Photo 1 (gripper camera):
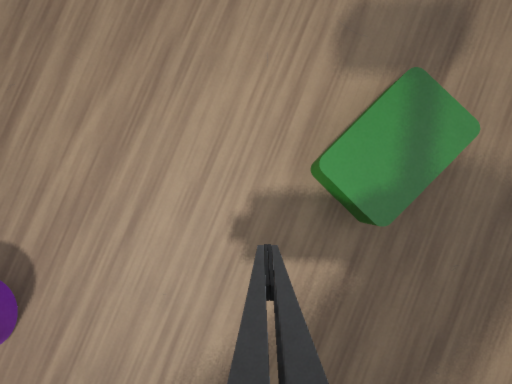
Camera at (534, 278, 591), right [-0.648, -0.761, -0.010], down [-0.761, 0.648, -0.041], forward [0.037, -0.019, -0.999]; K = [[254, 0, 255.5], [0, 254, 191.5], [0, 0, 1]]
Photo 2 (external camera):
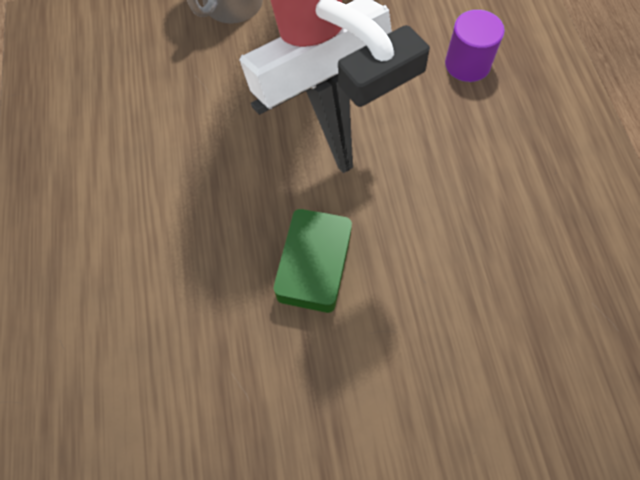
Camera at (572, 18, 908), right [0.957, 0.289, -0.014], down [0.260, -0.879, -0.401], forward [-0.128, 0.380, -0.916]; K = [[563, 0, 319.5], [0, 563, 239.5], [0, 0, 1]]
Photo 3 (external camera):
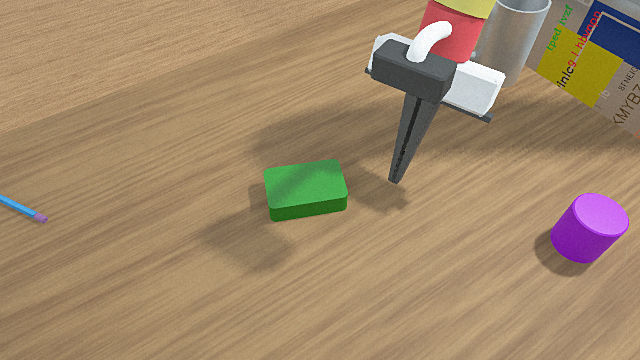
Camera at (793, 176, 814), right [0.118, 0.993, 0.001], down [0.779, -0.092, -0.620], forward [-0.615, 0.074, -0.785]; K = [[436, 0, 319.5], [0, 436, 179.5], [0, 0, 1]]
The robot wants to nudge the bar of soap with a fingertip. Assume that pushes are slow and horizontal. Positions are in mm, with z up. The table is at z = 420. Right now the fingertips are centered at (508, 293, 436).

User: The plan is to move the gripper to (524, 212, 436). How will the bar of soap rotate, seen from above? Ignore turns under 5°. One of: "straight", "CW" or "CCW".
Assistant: CW
